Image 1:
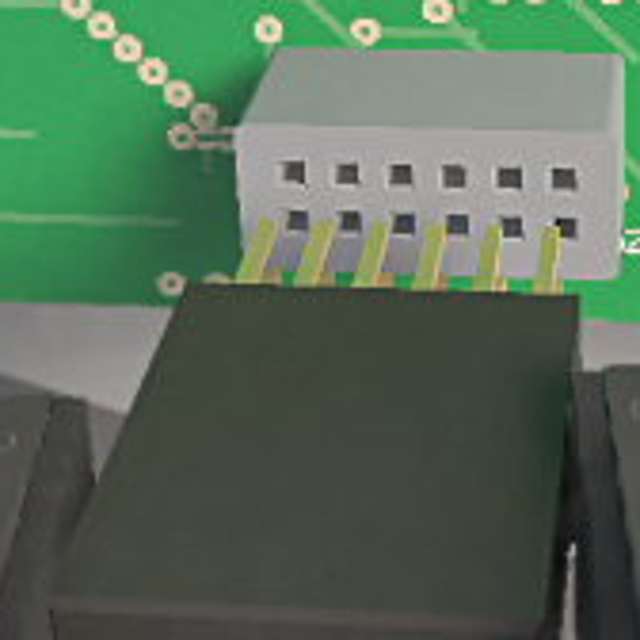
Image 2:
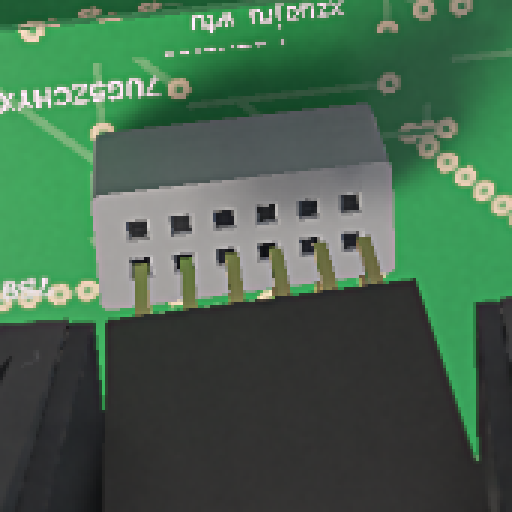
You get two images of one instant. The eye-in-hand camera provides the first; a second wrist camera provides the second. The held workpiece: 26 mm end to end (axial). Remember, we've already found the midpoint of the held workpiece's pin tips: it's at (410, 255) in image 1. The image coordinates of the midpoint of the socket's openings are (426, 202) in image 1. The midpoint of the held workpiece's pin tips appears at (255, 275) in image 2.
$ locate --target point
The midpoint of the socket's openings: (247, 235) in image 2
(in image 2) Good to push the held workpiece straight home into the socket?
Yes. It's lined up and straight, so guide it straight in.
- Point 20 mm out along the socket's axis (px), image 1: (352, 485)
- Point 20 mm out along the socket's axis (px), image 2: (280, 453)
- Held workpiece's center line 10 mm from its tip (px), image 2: (271, 381)
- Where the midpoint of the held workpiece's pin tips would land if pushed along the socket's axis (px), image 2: (249, 234)
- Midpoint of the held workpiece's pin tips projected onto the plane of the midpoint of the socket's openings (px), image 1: (424, 202)
